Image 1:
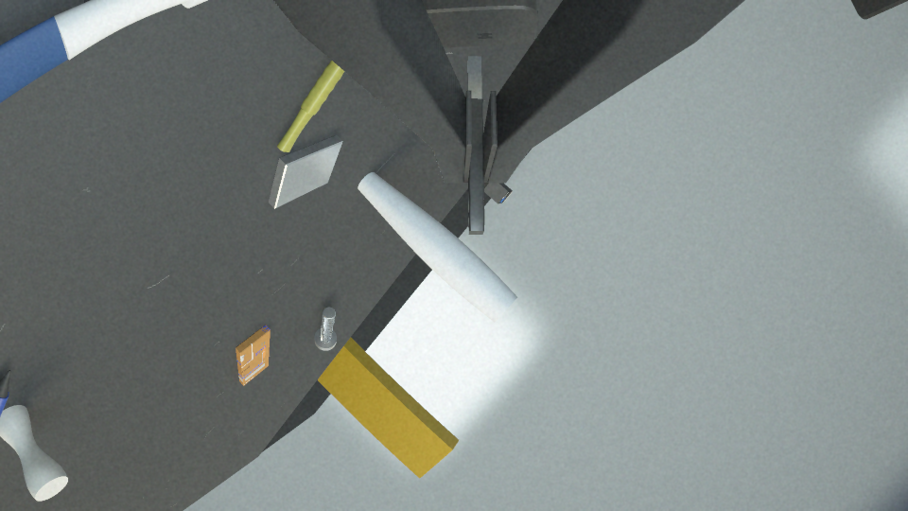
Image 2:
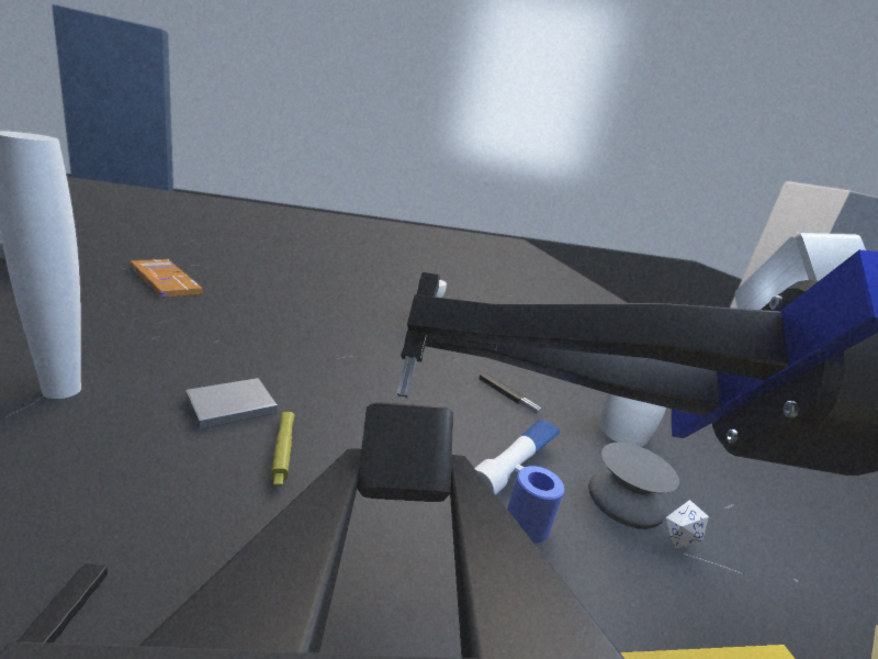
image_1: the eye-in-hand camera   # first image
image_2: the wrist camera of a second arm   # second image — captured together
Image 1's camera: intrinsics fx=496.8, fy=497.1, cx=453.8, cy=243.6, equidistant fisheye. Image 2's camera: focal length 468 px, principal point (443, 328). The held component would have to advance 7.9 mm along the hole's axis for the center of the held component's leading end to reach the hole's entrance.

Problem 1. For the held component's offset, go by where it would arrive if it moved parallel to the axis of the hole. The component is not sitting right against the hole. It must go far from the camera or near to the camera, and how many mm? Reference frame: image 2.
Near to the camera, by 3 mm.
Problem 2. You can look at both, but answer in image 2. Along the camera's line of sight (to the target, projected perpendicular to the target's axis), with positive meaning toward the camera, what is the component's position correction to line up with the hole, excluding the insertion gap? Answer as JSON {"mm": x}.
{"mm": 3}
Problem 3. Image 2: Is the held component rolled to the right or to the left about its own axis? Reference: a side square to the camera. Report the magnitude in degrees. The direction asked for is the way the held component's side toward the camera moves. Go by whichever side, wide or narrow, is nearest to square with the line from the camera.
Can't tell exactly from this view: somewhere between 39.0° left and 9.0° right. A closer look or another angle would help.
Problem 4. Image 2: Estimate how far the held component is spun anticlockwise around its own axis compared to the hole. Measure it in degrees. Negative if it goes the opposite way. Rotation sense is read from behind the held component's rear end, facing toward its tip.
-7.0
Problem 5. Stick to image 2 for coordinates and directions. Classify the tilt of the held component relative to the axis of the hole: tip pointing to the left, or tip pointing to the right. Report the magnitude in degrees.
8.2° left
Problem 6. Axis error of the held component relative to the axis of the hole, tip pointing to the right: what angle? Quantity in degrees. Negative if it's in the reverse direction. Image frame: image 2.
-8.2
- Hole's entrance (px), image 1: (484, 35)
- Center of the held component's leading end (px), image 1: (474, 58)
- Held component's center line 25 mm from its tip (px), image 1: (475, 140)
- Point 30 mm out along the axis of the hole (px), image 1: (487, 134)
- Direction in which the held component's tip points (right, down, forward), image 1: [0.00, -0.99, 0.12]
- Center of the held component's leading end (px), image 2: (402, 395)
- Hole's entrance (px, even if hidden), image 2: (394, 415)
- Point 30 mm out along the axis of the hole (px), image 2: (402, 334)
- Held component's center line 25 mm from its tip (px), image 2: (417, 332)
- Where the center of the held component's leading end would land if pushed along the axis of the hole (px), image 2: (400, 417)
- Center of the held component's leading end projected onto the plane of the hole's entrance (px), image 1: (473, 33)
